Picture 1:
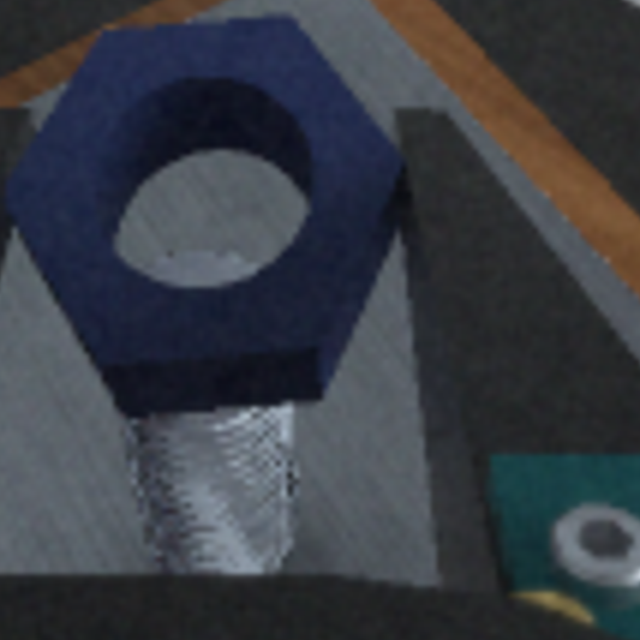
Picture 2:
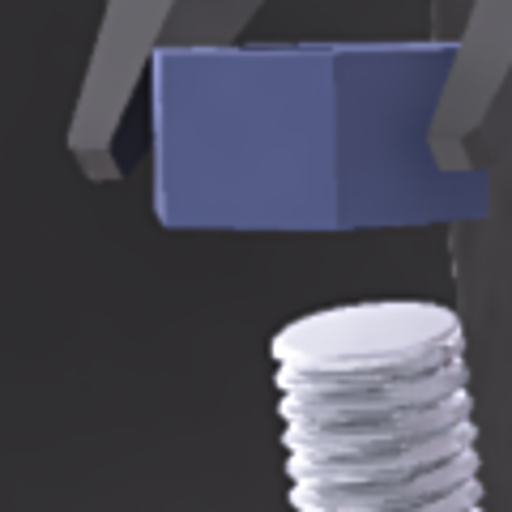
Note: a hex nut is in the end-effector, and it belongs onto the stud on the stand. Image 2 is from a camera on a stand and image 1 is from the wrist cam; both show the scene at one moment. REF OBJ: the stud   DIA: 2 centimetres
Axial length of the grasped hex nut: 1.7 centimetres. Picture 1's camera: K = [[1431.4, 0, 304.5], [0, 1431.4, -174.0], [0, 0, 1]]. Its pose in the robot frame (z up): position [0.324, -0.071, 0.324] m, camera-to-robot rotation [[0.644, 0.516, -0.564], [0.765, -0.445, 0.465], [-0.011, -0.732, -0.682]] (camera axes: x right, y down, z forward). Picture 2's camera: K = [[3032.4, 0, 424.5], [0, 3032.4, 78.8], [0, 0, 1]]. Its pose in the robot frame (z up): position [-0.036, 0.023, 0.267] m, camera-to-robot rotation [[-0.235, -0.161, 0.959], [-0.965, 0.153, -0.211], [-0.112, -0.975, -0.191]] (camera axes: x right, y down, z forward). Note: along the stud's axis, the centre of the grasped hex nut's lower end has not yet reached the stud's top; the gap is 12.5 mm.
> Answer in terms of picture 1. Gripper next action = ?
Swing the hex nut's back end 2 deg to the right and 10 deg further from the camera, pivoting on its leading end. Move the hex nut 3.0 mm to the left and 1.9 mm nearer to the camera. Then push it straight on.
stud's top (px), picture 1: (196, 328)
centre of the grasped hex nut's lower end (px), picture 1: (216, 245)
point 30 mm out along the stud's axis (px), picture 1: (176, 166)
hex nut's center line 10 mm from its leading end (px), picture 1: (209, 206)
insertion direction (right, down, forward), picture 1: [0.01, 0.73, 0.68]
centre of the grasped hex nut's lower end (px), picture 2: (318, 215)
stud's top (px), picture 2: (366, 328)
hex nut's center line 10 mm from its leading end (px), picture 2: (316, 117)
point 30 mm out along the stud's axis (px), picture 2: (332, 41)
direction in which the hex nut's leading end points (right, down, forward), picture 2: [0.02, 1.00, 0.04]
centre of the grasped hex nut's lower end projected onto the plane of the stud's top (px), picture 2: (333, 334)
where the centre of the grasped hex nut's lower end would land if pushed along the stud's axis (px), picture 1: (222, 307)
